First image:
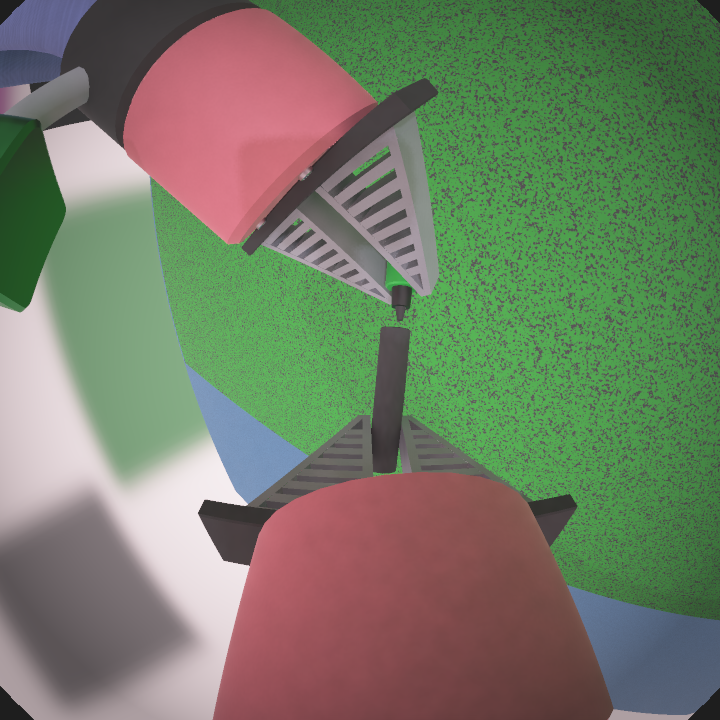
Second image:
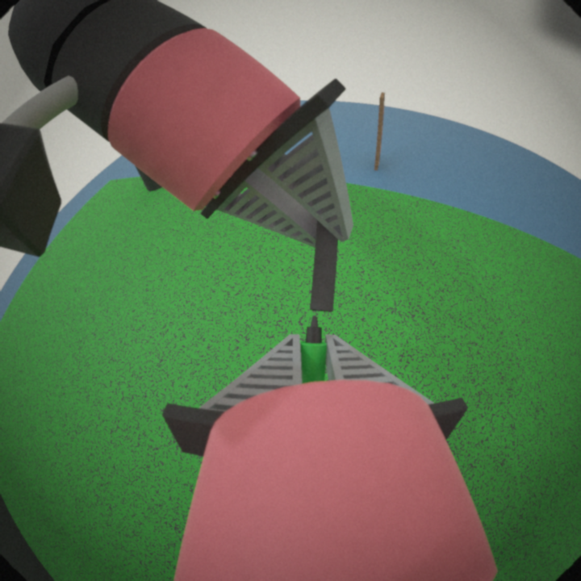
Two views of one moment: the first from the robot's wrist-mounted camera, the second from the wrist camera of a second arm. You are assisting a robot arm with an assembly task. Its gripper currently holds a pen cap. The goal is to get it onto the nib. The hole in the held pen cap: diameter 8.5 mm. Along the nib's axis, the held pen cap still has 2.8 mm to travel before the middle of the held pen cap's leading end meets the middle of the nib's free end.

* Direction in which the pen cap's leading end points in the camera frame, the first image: [0.09, -1.00, 0.03]
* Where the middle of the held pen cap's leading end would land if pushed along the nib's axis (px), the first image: (396, 321)
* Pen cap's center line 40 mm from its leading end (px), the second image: (327, 232)
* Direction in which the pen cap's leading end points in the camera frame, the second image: [-0.10, 0.99, -0.14]
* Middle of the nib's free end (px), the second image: (314, 316)
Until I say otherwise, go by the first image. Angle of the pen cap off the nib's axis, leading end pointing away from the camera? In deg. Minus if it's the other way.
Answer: -4
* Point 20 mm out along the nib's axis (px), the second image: (316, 274)
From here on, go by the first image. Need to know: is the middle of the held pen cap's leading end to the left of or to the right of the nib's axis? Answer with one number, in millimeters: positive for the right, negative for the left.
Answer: -1.4
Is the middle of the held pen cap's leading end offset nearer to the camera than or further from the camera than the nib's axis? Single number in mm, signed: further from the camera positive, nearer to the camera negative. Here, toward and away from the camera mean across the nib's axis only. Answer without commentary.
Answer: 3.1
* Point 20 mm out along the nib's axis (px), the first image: (395, 373)
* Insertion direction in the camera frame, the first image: [0.09, -0.99, 0.10]
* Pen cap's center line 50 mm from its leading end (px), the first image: (383, 455)
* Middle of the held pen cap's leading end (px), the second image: (321, 310)
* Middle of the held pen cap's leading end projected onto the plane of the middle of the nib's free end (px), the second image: (321, 316)
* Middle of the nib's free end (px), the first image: (399, 320)
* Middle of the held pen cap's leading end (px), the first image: (395, 328)
